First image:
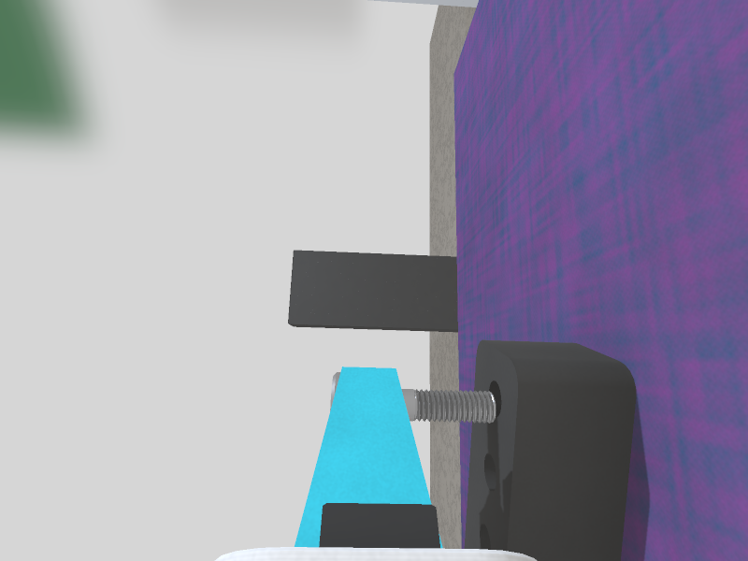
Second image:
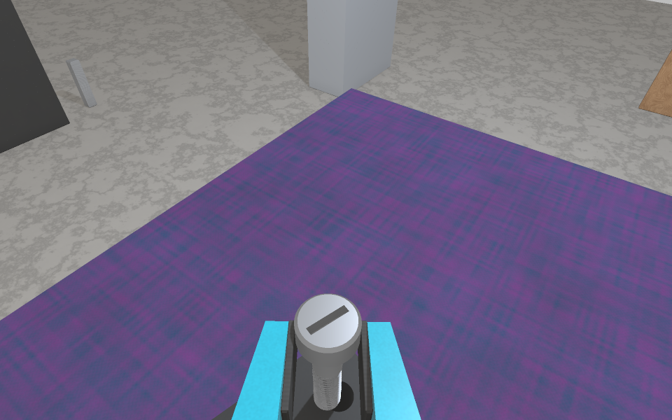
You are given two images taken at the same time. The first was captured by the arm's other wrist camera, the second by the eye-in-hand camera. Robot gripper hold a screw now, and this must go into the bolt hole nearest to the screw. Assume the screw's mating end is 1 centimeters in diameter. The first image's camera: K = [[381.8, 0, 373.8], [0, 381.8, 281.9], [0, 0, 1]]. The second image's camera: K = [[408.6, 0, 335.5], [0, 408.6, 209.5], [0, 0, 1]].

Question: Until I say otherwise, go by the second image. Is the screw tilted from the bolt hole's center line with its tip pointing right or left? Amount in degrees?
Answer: 0 degrees

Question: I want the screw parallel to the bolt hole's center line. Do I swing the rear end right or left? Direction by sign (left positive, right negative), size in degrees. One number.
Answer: 0

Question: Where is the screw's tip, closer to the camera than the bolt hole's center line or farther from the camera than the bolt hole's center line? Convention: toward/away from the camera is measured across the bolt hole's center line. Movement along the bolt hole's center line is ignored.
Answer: Closer

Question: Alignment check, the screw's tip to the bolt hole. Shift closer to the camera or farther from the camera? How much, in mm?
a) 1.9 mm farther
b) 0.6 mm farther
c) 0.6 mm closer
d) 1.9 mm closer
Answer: b
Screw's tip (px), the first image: (491, 406)
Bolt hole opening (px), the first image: (494, 398)
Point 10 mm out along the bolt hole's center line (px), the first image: (463, 397)
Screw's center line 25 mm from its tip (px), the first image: (413, 404)
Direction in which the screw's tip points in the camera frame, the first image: [1.00, 0.04, 0.04]
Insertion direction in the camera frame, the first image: [1.00, 0.04, 0.04]
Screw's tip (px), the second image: (327, 397)
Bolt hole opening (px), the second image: (338, 395)
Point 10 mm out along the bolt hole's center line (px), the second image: (339, 383)
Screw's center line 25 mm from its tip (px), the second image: (327, 364)
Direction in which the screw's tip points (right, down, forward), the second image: [-0.02, 0.73, 0.68]
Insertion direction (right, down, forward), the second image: [-0.02, 0.73, 0.68]
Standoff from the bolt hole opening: 0.2 mm
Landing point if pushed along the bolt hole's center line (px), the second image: (327, 397)
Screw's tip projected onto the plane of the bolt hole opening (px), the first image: (491, 406)
